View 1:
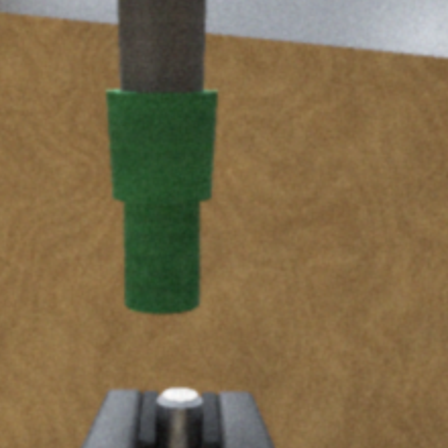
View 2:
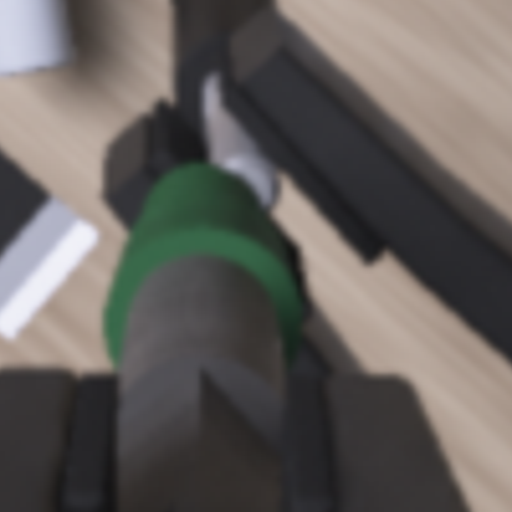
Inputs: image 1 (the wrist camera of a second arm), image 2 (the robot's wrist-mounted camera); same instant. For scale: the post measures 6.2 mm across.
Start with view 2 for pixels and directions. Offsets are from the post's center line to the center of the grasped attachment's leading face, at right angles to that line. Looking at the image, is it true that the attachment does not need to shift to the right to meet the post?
No

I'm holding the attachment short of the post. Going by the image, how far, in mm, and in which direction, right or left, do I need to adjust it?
4.0 mm, right

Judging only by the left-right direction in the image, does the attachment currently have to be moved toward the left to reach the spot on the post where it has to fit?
No
